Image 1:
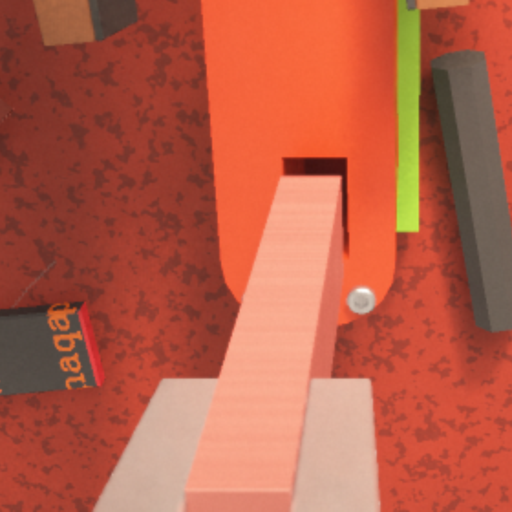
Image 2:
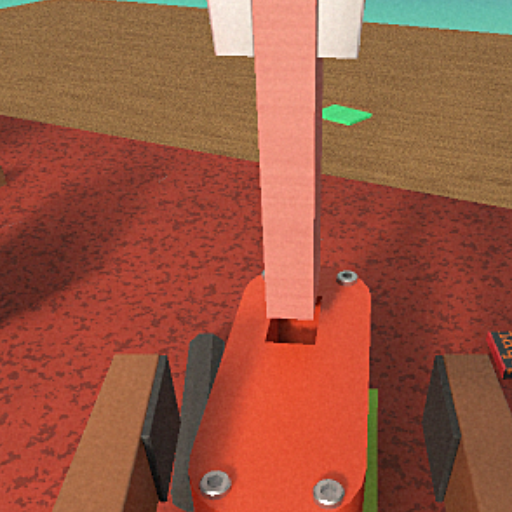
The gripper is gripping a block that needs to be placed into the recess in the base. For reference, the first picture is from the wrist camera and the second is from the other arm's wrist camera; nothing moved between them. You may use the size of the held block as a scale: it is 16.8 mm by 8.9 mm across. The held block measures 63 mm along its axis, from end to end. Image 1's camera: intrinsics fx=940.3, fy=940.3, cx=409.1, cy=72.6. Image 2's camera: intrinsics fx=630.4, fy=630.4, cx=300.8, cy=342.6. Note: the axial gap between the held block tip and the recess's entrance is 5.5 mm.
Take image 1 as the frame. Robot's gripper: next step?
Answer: It's lined up and straight, so push it straight in.
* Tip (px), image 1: (312, 226)
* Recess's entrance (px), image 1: (316, 209)
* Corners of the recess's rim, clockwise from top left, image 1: (281, 157), (347, 157), (349, 259), (286, 259)
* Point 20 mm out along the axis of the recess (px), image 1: (302, 277)
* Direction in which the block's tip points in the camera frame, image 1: [0.00, -0.32, 0.95]
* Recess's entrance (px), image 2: (294, 318)
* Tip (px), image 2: (294, 295)
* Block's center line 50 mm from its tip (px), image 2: (291, 22)
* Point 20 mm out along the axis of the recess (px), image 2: (293, 230)
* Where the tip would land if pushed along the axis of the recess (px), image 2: (294, 318)
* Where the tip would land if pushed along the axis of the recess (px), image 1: (316, 209)

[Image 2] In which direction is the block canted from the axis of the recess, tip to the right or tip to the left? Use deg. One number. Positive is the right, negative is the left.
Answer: 0

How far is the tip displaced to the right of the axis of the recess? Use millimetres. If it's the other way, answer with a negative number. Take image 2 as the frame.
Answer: 0.0
